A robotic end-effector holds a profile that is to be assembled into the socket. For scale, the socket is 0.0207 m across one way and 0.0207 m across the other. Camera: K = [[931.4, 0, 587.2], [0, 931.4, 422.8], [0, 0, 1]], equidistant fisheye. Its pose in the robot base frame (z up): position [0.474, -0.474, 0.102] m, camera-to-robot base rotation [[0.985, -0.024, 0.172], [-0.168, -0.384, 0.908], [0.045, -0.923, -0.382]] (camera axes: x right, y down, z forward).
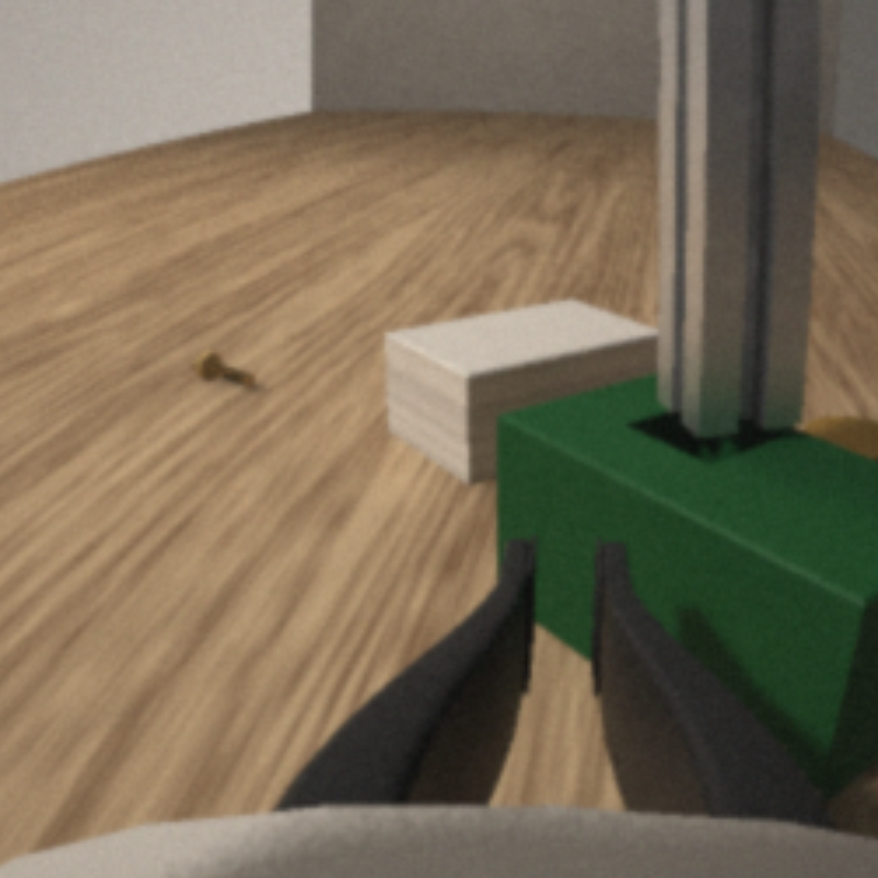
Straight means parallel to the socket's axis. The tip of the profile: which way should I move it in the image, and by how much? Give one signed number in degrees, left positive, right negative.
3°
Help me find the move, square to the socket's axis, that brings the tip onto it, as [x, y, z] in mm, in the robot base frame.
[-4.9, -3.1, 0.0]
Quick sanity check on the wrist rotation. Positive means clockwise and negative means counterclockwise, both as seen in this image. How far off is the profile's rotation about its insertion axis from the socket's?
25°
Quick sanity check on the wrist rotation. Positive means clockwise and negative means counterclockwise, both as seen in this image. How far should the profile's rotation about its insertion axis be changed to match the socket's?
-25°
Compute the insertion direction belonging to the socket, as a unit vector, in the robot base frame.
[0.00, 0.00, -1.00]
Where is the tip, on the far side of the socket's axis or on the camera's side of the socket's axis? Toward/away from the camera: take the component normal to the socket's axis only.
Far side
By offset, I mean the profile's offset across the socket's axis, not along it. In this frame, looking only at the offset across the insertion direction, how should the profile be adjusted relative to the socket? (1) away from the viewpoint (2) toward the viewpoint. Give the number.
2
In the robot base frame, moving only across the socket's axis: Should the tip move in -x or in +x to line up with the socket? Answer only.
-x
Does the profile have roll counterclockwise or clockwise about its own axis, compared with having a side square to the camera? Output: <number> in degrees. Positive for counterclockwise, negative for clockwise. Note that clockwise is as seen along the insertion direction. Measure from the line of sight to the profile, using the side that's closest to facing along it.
25
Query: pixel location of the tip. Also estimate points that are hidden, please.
(727, 411)
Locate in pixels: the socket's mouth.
(706, 430)
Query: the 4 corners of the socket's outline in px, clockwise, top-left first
(624, 424), (702, 401), (786, 435), (710, 464)
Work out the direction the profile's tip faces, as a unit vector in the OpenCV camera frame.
[0.01, 0.93, 0.37]
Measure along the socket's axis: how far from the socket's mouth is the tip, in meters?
0.0022 m
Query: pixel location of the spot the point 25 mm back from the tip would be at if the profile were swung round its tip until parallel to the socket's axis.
(741, 277)
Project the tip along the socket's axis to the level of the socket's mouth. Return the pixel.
(726, 422)
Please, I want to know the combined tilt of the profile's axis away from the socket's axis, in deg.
3
